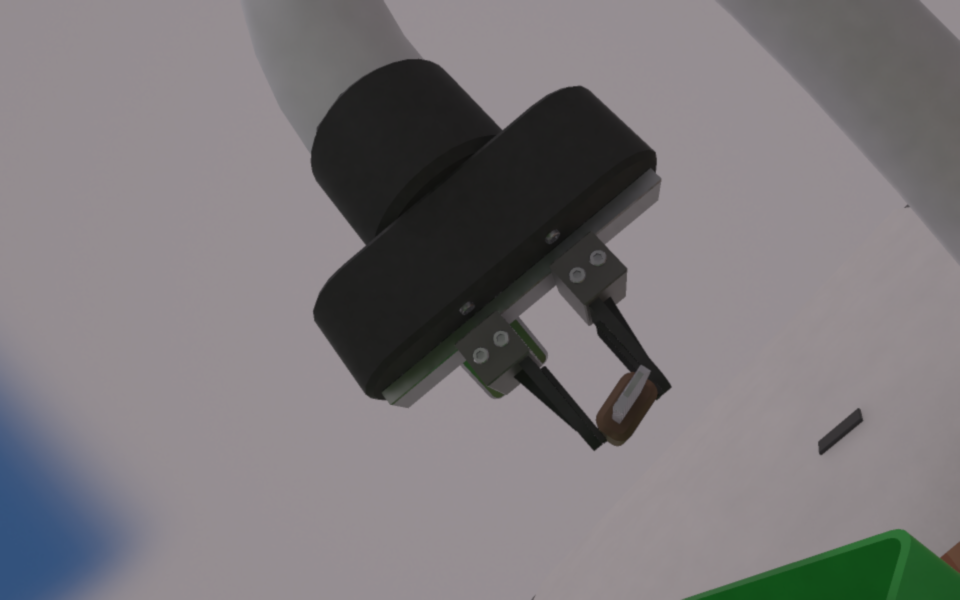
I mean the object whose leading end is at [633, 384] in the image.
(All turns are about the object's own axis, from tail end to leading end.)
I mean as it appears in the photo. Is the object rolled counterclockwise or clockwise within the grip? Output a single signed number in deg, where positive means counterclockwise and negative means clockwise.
16
